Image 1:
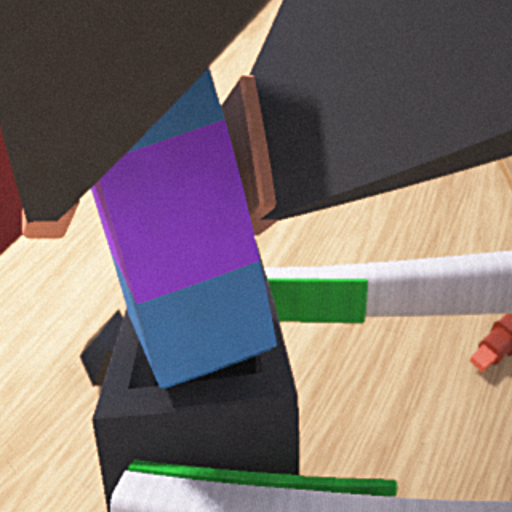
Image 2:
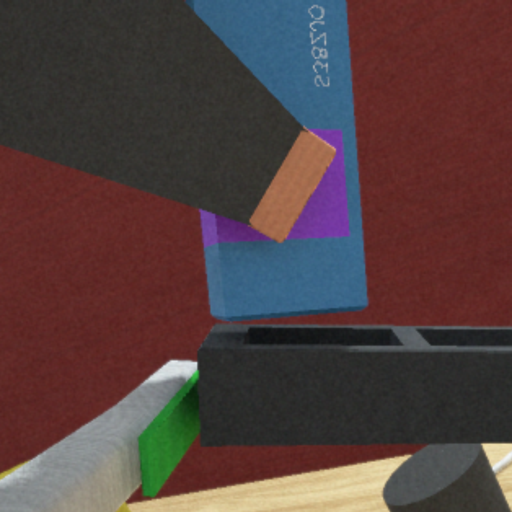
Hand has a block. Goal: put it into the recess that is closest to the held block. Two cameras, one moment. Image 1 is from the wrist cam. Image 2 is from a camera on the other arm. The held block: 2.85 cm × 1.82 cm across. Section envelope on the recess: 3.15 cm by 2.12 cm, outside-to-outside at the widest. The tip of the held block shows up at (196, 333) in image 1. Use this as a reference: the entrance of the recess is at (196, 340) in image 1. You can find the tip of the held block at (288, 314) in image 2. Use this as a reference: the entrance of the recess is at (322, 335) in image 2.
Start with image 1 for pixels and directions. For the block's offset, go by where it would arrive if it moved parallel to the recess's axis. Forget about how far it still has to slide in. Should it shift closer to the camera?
No
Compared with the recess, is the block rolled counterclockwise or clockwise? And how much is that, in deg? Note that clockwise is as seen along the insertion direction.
Counterclockwise, 15 degrees
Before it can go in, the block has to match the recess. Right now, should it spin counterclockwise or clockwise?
clockwise
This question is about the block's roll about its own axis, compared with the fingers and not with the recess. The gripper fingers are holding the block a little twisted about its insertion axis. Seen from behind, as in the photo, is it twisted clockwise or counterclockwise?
Clockwise
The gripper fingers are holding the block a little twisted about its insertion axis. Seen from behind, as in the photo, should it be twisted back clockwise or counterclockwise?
Counterclockwise
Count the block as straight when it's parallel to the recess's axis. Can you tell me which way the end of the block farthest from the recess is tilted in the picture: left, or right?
Left
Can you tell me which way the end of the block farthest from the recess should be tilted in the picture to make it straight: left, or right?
Right
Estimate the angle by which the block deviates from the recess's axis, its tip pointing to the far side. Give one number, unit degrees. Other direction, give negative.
+5
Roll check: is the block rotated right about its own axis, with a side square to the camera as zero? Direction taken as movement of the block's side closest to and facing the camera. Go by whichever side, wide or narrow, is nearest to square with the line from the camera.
Yes
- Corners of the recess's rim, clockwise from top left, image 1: (144, 314), (250, 299), (262, 372), (127, 389)
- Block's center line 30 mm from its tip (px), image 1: (149, 160)
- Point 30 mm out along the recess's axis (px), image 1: (171, 173)
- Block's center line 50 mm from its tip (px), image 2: (265, 58)
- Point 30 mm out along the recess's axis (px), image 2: (323, 187)
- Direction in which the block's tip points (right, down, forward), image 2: [0.07, 0.99, 0.16]
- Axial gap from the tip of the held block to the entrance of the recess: 4.4 mm
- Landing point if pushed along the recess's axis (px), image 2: (288, 336)
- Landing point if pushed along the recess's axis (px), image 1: (199, 357)
